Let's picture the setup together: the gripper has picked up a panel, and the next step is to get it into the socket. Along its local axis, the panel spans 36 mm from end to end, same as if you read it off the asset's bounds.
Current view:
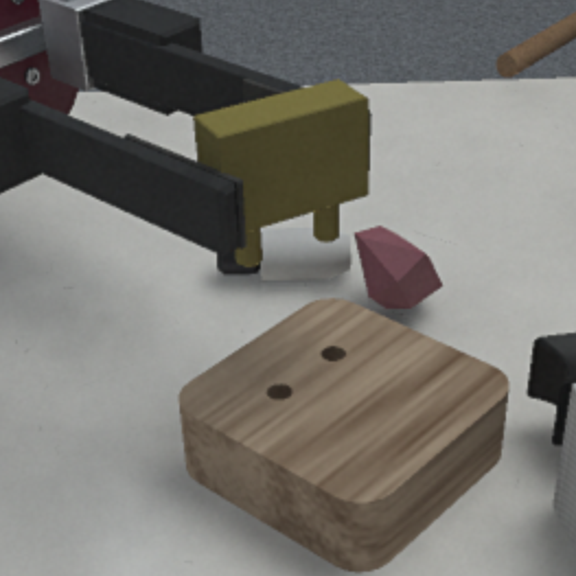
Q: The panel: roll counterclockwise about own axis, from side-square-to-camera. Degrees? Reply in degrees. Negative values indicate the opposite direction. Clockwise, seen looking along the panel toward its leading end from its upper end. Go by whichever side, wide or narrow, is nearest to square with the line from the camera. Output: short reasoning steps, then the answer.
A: Across its leading end, its midline runs from x=238, y=264 to x=337, y=233
Square to the camera, that would run from x=232, y=251 to x=345, y=246
So it's rolled about 27° counterclockwise
Answer: +27
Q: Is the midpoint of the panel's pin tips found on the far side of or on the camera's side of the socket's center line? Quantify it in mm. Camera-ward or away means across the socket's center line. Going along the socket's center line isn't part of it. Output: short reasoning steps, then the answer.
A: Leading end at x=288, y=249, socket at x=306, y=372
Gap along the axis ≈ 34.4 mm
Pushed straight in, it lands at x=292, y=363
Its miss has a component of 8.9 px away from the camera
Scale that way ≈ 2.31 px/mm
Offset = 8.9 / 2.31 = 3.9 mm
Answer: 3.9 mm to the far side
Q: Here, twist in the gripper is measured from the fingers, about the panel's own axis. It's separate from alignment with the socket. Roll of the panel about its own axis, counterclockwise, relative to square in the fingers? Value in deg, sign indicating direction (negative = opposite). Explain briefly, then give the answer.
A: Across its leading end, its midline runs from x=238, y=264 to x=337, y=233
Square in the fingers, that would run from x=250, y=272 to x=325, y=226
So it's rolled about 20° clockwise
Answer: -20
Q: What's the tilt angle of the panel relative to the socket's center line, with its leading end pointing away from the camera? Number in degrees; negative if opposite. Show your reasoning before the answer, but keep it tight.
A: Leading end at x=288, y=249
30 mm back along its center line: x=282, y=132
If it were straight, that would be at x=285, y=133
The difference has a component of 0.9 px away from the camera
At about 1.96 px/mm, that's 0.9 / 1.96 = 0.5 mm
Its upper end leans asin(0.5 / 30) = 1° that way, so its leading end points towards the camera
Answer: -1
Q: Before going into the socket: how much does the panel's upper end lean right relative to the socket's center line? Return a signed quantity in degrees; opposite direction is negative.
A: -1
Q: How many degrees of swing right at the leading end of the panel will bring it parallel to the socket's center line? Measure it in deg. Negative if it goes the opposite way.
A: -1
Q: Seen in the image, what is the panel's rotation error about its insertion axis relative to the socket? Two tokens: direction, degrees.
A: clockwise 20
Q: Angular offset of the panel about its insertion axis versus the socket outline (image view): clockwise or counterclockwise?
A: clockwise
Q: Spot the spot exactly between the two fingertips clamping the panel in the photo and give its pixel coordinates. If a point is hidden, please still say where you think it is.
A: x=303, y=181
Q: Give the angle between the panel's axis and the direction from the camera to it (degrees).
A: 60
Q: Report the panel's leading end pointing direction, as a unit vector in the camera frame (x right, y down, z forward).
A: [0.04, 0.78, 0.63]
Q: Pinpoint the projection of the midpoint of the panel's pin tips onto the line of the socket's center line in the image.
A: x=304, y=257
